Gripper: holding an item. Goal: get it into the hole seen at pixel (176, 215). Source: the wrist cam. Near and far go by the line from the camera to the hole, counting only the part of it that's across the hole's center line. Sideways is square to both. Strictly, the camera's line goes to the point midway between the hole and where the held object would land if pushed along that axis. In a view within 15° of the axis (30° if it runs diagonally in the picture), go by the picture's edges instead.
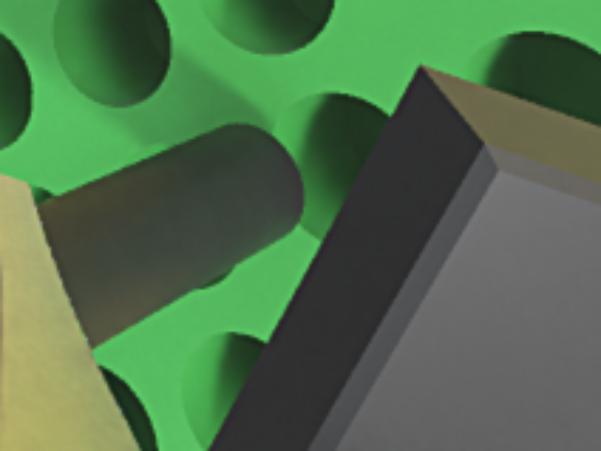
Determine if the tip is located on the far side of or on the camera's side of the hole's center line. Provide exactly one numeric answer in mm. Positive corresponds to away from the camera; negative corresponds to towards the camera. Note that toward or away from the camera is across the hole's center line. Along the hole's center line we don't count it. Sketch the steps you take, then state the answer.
Tip at (249, 181), hole at (176, 215)
Gap along the axis ≈ 3.0 mm
Pushed straight in, it lands at (259, 177)
Its miss has a component of 91.1 px towards the camera
Scale that way ≈ 6.63 px/mm
Offset = 91.1 / 6.63 = 13.7 mm
So: -13.7
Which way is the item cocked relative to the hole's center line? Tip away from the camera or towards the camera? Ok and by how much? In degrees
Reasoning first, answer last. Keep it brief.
Tip at (249, 181)
30 mm back along its center line: (111, 251)
If it were straight, that would be at (134, 240)
The difference has a component of 26.7 px away from the camera
At about 7.61 px/mm, that's 26.7 / 7.61 = 3.5 mm
Its rear end leans asin(3.5 / 30) = 7° that way, so its tip points towards the camera
So: Towards, 7°
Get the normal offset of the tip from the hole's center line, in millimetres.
13.7 mm
